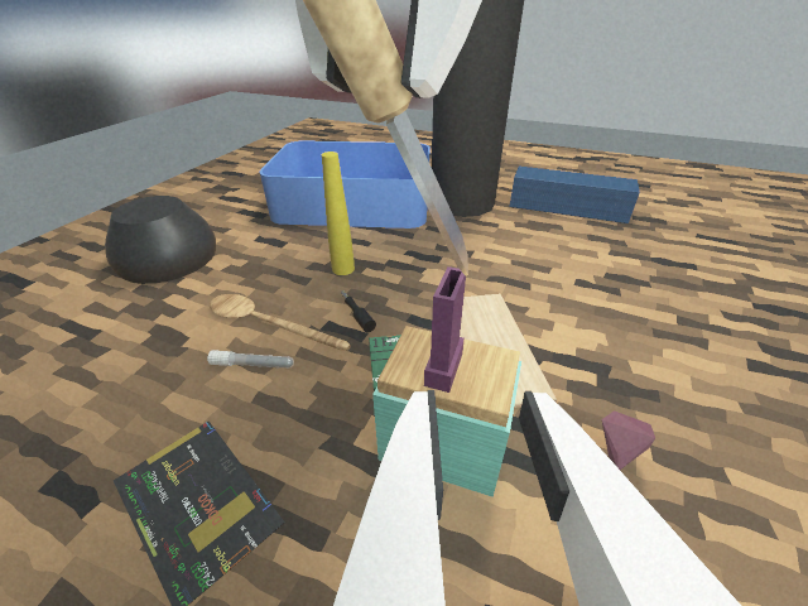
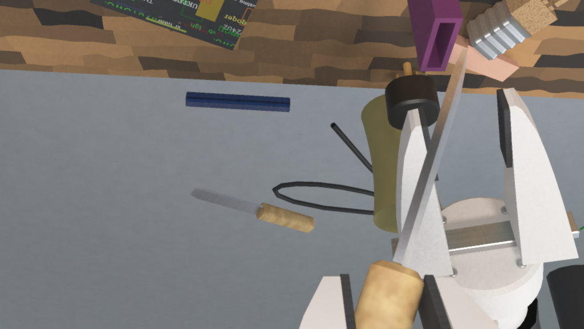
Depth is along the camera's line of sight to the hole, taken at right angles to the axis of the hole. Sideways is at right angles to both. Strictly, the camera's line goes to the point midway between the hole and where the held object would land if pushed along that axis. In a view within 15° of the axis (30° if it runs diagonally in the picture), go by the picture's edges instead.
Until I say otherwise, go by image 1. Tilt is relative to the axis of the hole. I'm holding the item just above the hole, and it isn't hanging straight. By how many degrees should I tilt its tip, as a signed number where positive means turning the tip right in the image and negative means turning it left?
-23.0°
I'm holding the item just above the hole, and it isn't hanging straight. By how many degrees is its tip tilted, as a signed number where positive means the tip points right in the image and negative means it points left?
23.0°
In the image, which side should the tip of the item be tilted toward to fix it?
Left
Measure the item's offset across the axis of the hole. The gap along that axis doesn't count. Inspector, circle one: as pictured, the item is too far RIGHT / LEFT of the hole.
Right
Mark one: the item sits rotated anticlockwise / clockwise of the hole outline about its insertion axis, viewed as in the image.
anticlockwise
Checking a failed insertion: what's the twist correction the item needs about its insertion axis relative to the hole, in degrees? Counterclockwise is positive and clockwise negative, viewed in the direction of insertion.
-12.6°
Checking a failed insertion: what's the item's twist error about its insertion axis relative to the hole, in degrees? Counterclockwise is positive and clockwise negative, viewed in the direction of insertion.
12.6°
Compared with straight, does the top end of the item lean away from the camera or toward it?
toward
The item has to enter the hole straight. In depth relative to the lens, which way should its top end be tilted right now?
Away from the lens
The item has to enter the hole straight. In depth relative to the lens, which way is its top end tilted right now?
Toward the lens
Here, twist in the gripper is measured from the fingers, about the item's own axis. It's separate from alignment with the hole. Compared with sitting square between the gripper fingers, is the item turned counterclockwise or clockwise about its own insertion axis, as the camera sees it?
Counterclockwise
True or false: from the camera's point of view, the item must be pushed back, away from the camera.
False
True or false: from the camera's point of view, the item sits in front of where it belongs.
False
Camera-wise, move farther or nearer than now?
Nearer
